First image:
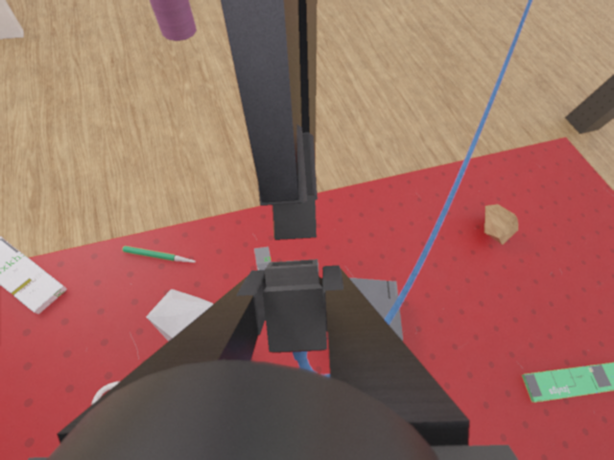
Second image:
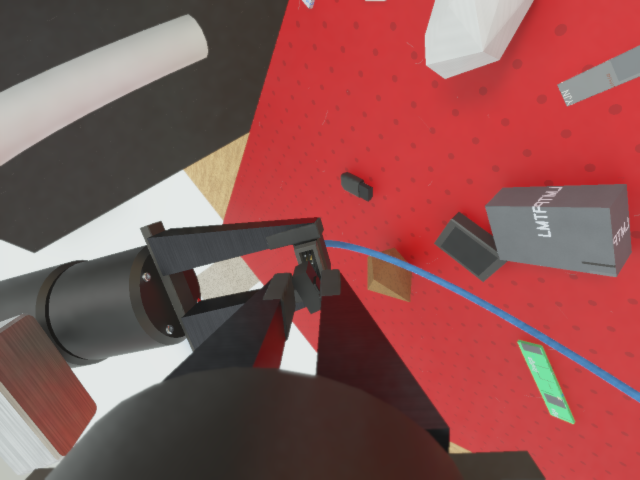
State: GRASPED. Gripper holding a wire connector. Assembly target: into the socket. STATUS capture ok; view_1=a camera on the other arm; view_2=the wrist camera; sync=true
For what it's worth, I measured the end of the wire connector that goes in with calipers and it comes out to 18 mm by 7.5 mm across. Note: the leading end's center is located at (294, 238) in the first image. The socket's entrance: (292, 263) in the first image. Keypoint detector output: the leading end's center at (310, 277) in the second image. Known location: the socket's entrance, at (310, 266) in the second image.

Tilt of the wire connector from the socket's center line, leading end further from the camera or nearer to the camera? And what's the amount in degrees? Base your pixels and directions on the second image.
Nearer, 2 deg
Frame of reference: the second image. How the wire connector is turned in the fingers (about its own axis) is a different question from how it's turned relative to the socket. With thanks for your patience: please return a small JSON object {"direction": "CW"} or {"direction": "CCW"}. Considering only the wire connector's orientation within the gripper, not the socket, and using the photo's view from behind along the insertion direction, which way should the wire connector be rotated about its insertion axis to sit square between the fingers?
{"direction": "CW"}
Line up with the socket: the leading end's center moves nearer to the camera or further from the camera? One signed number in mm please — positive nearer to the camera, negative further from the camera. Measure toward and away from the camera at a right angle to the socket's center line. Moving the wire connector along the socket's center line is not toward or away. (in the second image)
2
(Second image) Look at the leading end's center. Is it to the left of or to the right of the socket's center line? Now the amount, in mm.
Right, 1 mm
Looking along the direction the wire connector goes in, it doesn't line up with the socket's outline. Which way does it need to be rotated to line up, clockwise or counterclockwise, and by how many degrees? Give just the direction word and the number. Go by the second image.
clockwise 12
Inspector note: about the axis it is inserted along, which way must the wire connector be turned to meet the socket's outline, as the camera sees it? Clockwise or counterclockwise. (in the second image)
clockwise
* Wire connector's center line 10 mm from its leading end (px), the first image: (293, 215)
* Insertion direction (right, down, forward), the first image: [0.08, 0.99, 0.14]
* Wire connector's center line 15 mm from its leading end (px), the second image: (308, 290)
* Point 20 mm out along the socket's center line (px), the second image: (307, 280)
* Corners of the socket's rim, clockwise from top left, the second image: (298, 252), (312, 249), (322, 280), (308, 284)
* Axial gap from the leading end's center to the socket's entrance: 11 mm
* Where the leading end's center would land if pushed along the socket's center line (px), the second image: (311, 270)
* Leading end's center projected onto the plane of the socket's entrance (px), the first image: (296, 262)
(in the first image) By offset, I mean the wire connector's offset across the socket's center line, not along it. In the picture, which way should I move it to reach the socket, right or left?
left
